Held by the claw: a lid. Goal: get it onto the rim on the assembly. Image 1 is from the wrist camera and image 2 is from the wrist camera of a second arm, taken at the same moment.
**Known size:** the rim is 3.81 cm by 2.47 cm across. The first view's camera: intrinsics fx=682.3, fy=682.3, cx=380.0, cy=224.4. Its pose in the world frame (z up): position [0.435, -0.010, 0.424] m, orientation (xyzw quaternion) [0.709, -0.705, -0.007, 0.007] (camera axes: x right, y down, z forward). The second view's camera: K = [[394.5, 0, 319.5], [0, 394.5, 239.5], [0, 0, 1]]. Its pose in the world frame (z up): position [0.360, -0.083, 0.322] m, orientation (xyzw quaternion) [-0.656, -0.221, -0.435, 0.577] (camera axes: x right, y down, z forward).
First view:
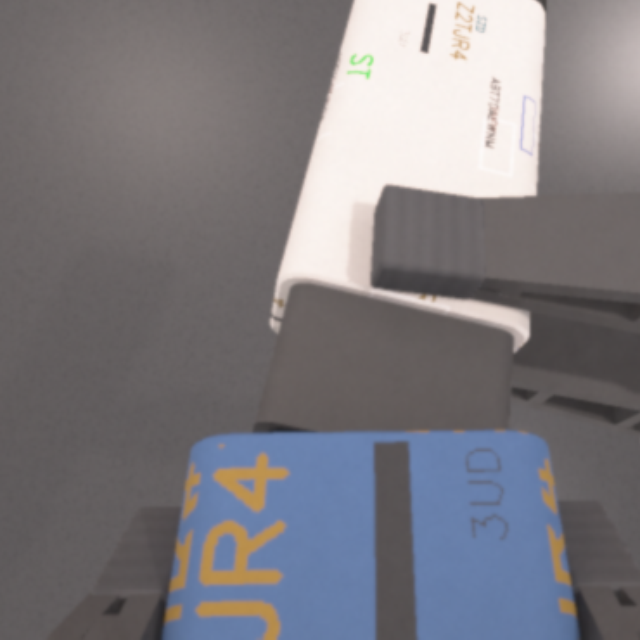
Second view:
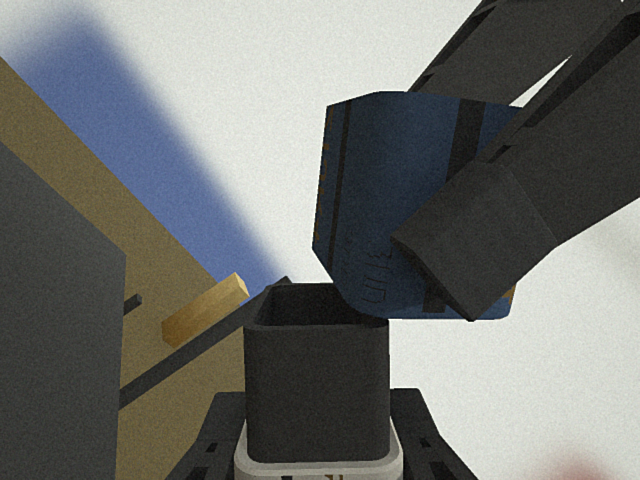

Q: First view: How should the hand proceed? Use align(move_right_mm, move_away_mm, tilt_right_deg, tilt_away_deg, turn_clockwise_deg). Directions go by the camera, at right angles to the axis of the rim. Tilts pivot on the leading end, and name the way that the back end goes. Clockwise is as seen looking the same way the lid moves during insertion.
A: align(-0.2, 16.9, -10, 5, 11)

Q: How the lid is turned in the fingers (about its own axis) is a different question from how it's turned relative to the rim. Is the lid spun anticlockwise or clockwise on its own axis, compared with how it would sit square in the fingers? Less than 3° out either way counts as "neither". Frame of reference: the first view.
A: neither
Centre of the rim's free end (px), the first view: (370, 464)
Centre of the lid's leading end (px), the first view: (370, 472)
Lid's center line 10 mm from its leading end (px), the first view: (371, 553)
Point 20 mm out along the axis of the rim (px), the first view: (346, 607)
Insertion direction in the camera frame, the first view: [0.16, -0.83, 0.53]
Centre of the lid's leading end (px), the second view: (394, 274)
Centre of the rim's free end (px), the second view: (316, 300)
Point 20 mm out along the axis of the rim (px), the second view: (314, 203)
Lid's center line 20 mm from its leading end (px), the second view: (409, 180)
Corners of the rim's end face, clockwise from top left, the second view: (267, 283), (364, 281), (393, 327), (238, 330)
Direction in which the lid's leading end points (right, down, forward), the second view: [-0.11, 0.96, 0.24]
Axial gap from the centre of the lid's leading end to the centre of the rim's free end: 4.8 mm
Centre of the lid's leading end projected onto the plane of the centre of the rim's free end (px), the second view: (394, 296)
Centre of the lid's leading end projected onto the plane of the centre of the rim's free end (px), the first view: (376, 436)

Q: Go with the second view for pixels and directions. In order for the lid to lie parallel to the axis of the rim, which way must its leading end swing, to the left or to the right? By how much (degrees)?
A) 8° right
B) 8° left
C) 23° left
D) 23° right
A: A

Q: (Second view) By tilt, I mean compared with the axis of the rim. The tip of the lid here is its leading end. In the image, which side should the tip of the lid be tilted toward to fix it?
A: Right
